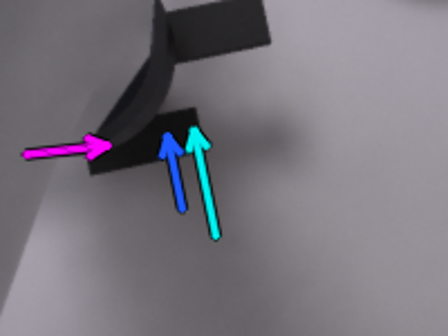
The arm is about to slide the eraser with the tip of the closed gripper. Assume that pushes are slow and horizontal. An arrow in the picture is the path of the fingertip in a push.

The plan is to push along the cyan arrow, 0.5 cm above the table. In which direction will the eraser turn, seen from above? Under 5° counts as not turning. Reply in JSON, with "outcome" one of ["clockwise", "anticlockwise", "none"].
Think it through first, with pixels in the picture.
The push goes from (216, 236) to (194, 130).
In the picture, it goes mostly up.
The center of mass is at (144, 141).
The push's line passes right of the center of mass.
Pushing up, right of the center of mass, turns it counterclockwise.
Answer: {"outcome": "anticlockwise"}
